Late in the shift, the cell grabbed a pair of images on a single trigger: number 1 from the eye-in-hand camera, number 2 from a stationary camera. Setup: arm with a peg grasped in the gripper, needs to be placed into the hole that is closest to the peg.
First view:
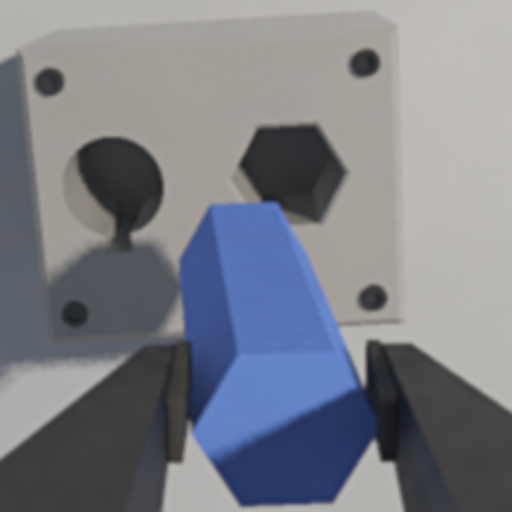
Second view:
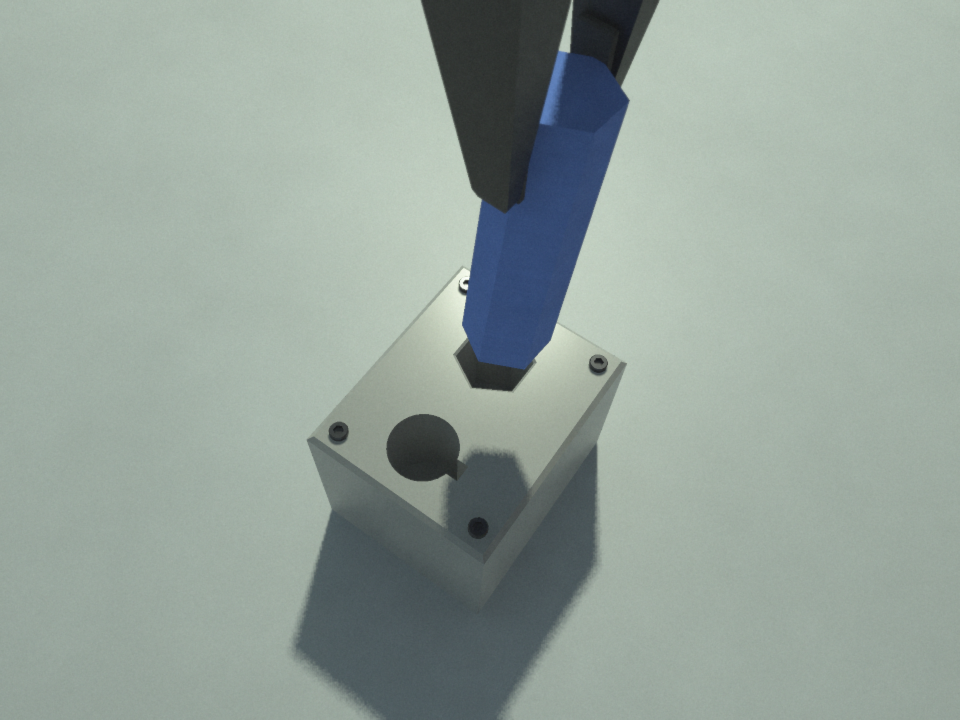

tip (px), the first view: [243, 257]
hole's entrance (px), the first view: [288, 176]
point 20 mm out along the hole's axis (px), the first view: [291, 200]
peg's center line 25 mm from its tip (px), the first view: [256, 310]
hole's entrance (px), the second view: [494, 358]
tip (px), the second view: [506, 332]
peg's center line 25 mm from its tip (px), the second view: [524, 257]
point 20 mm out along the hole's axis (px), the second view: [499, 314]
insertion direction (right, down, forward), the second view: [-0.03, 0.50, 0.87]
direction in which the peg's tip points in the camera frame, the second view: [-0.11, 0.53, 0.84]
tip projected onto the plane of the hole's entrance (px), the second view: [499, 394]
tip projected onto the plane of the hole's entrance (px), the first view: [245, 217]

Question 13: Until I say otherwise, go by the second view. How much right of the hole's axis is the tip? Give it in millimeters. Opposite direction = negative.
2.0

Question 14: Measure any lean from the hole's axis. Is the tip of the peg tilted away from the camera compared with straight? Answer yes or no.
no

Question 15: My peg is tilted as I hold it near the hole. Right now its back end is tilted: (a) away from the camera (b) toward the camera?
a

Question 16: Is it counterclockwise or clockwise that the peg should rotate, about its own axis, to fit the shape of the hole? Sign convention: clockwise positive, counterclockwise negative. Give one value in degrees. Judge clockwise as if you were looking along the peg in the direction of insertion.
-3

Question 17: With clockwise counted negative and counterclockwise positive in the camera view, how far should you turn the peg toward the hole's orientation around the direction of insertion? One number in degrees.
+3°

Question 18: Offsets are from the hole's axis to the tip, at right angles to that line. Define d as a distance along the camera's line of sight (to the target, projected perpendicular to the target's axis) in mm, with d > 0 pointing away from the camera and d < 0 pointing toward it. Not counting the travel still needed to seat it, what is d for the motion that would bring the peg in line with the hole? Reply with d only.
9.8

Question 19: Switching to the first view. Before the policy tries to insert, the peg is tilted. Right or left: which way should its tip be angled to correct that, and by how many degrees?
Right, 4 degrees
